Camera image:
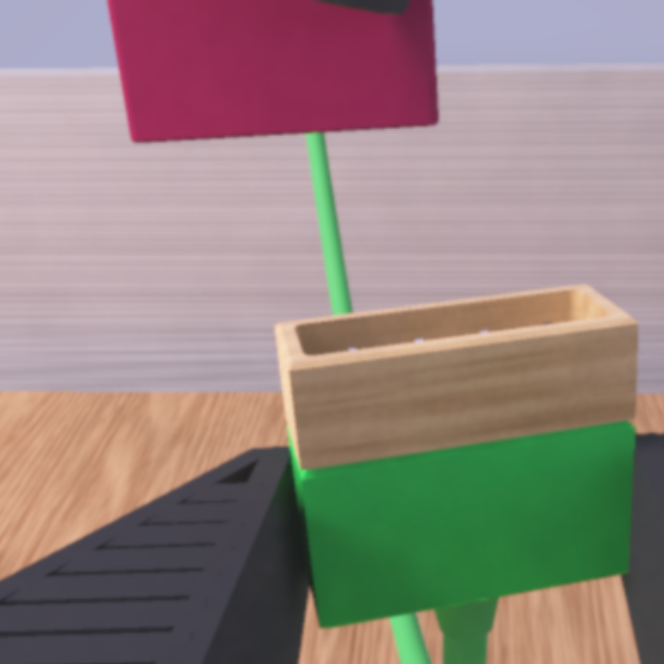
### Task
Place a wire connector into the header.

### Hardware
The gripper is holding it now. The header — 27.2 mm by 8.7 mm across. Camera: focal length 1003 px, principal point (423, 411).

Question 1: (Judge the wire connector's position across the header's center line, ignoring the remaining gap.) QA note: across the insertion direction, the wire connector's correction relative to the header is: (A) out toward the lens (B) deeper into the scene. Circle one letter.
A
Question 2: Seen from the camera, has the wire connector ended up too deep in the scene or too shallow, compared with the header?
Too deep
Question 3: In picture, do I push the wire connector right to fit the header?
Yes
